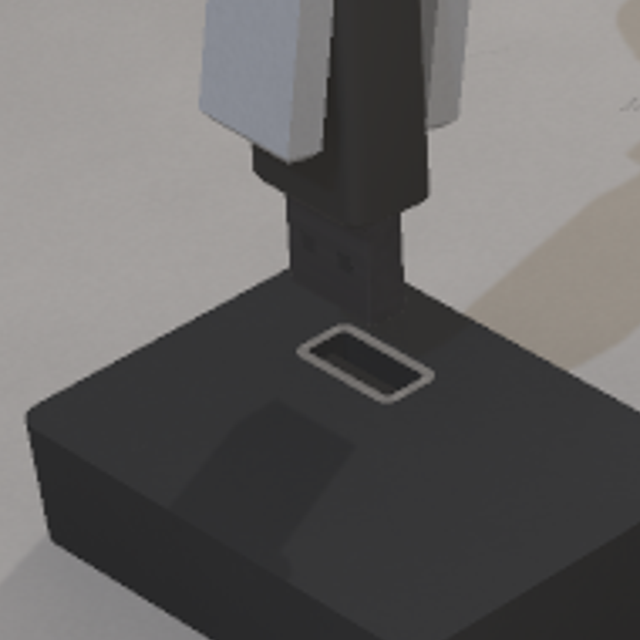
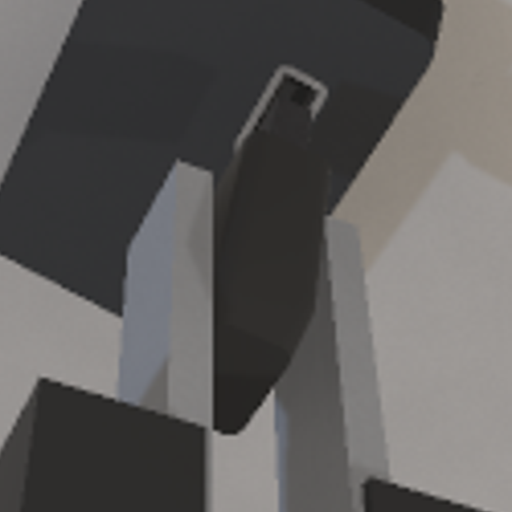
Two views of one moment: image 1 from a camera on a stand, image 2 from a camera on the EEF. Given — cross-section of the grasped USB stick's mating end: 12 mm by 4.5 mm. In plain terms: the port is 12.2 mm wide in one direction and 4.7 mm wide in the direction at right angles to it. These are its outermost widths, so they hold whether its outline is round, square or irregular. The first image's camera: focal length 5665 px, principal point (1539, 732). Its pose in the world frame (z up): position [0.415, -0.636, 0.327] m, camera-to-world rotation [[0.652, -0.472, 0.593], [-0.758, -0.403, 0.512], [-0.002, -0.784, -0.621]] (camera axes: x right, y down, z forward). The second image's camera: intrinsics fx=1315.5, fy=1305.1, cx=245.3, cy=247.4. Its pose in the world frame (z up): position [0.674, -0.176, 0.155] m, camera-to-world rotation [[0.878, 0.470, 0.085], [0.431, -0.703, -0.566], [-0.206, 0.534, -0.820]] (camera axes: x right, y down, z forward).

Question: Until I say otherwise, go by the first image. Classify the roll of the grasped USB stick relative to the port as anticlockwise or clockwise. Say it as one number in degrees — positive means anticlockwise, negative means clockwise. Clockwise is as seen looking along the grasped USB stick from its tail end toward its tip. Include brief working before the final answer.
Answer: Across its tip, its midline runs from (329, 304) to (366, 289)
Matched to the port, that would run from (329, 304) to (366, 289)
So it's rolled about 0°
Final answer: 0

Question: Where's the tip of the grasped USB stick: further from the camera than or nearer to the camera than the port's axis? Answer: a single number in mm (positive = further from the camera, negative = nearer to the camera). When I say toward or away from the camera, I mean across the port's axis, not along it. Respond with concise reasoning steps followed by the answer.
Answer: The first image: tip at (348, 296), port at (365, 363)
The second image: tip at (273, 140), port at (279, 120)
Let g be the gap along the axis, d the offset away from the first image's camera, and s the offset to the right in the first image
s ≈ -0.6 mm
In the first image it looks 6.6 mm out along the axis: 0.83 g + 0.56 d = 6.6
In the second image it looks 2.5 mm out along the axis: 0.49 g - 0.65 d + 0.59 s = 2.5
Solving: g = 7.2 mm, d = 1.1 mm
Final answer: 1.1

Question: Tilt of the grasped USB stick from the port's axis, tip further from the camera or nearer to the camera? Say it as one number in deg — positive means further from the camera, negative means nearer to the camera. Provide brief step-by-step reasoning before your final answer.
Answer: If it were straight, the grasped USB stick would be seen about 57° from end-on
It's seen about 60° from end-on
Its tail end leans 60 - 57 = 3° further from the camera, so its tip points nearer to the camera
Final answer: -3

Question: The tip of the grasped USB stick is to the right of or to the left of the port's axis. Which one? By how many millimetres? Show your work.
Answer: Tip at (348, 296), port at (365, 363)
Gap along the axis ≈ 7.2 mm
Pushed straight in, it lands at (358, 358)
Its miss has a component of 6.7 px to the left
Scale that way ≈ 10.5 px/mm
Offset = 6.7 / 10.5 = 0.6 mm
Final answer: 0.6 mm left

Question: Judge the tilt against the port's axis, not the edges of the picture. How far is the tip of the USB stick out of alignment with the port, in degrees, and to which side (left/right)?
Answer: 5 degrees, left

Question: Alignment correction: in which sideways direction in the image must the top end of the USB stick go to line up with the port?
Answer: Left
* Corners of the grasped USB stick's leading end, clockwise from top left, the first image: (289, 282), (326, 266), (407, 311), (370, 327)
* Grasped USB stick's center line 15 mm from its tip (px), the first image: (340, 159)
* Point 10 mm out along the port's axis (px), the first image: (351, 277)
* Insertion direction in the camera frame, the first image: [0.00, 0.78, 0.62]
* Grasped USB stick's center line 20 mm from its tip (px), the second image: (254, 238)
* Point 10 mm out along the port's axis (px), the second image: (264, 159)
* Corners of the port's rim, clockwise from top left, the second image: (285, 72), (319, 91), (274, 165), (241, 148)
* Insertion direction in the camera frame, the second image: [0.21, -0.53, 0.82]
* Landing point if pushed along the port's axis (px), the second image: (284, 113)

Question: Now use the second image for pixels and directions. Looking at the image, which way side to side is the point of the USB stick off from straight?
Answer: Left

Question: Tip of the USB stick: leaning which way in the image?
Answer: Left
